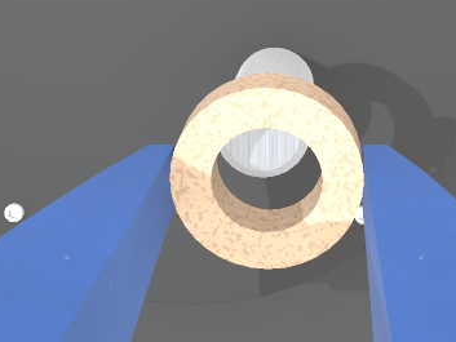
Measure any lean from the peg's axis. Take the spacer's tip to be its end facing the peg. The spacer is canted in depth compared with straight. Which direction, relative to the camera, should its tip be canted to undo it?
Away from the camera
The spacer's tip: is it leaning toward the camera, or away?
toward
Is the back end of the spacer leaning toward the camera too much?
No
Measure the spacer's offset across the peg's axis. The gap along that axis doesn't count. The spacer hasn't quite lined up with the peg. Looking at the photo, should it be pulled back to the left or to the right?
It should be pulled back to the left.
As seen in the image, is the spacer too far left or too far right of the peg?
Too far right
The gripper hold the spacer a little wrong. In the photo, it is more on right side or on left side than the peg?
Right side
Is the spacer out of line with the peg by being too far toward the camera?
No
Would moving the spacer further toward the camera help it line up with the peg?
Yes
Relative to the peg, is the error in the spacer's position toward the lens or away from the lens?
Away from the lens
